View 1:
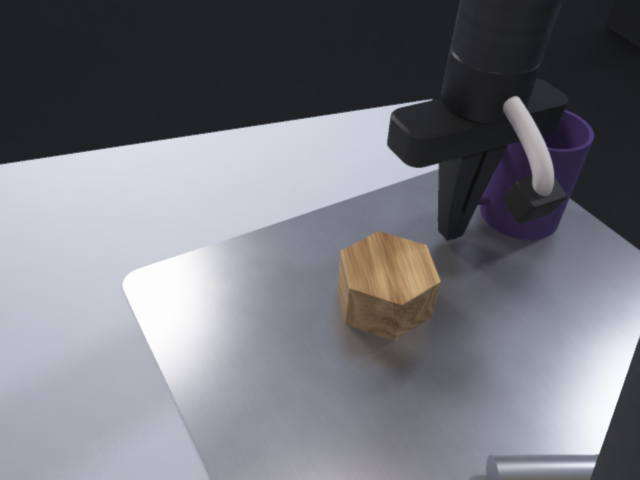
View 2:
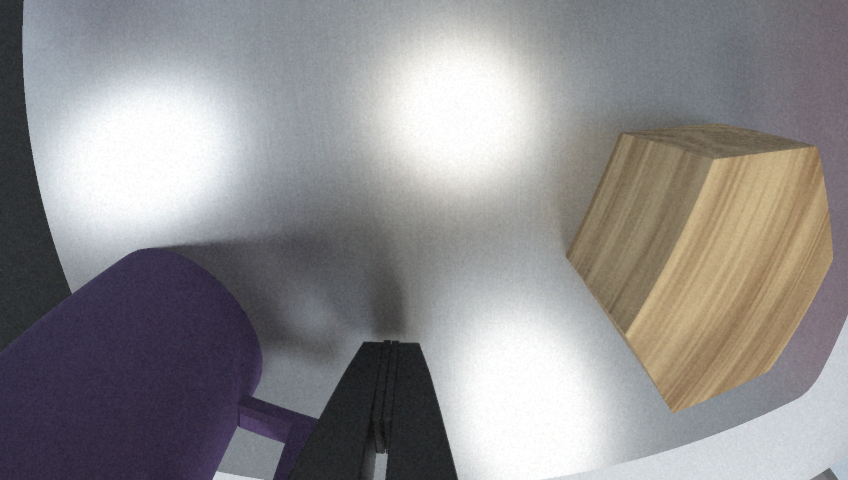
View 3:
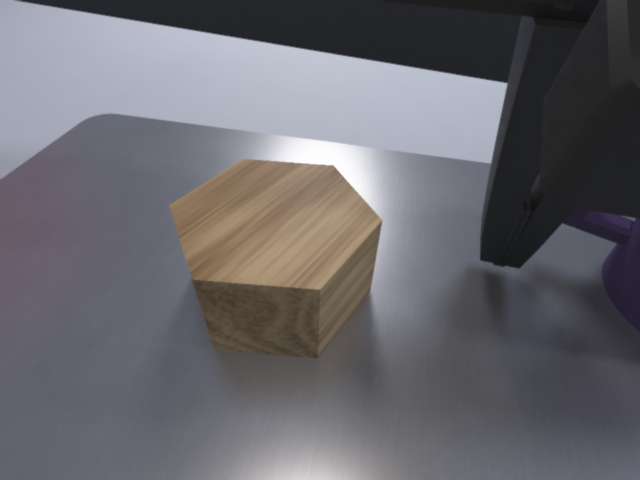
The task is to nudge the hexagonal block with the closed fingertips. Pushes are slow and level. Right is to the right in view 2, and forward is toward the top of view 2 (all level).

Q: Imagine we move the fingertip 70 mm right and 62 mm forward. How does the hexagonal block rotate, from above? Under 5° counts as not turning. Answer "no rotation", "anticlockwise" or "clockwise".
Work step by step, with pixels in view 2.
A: The push goes from (392, 358) to (635, 168).
In view 2, it goes mostly right.
The center of mass is at (710, 258). Projected to the push's height, it's at (686, 241).
The push's line passes above the center of mass.
Pushing right, above the center of mass, turns it clockwise.
Answer: clockwise
